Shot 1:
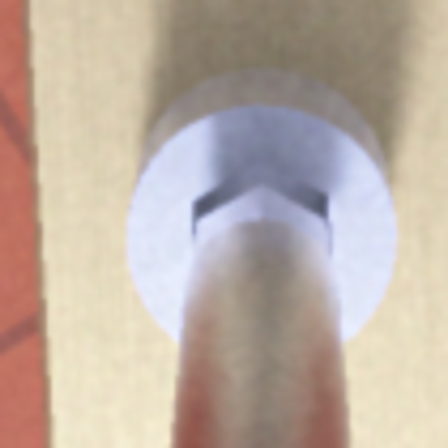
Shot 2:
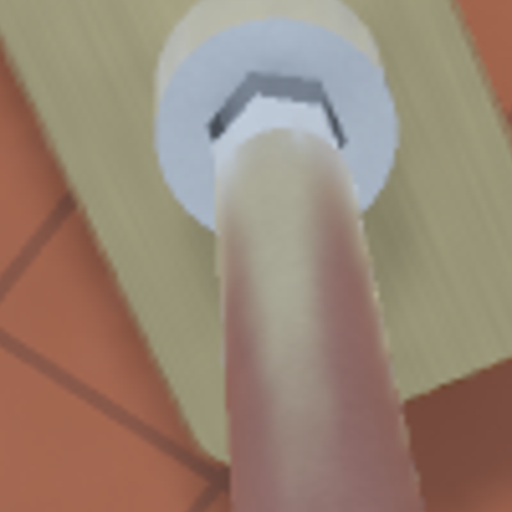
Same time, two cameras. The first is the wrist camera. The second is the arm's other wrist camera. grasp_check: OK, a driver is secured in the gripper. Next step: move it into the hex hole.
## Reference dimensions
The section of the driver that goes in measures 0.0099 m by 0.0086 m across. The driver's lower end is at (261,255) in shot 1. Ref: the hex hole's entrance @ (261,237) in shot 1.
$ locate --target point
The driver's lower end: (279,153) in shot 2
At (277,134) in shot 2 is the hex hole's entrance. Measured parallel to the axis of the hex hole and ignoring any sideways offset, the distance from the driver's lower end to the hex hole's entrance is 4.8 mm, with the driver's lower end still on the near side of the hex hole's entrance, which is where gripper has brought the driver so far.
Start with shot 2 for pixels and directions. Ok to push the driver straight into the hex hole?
Not yet. Twist the driver 3° counterclockwise, as seen from its rear end. Then slide it straight in.

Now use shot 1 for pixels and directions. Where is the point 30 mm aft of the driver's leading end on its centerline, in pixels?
(261,387)

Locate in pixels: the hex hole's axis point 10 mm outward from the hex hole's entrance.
(261,275)

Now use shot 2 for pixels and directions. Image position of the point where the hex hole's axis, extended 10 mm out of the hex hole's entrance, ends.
(282,174)

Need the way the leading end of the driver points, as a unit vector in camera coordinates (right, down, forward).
[-0.19, -0.31, 0.93]

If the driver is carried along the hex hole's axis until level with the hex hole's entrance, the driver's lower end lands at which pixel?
(277,134)

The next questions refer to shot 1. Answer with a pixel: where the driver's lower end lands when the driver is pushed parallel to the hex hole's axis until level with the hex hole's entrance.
(262,237)
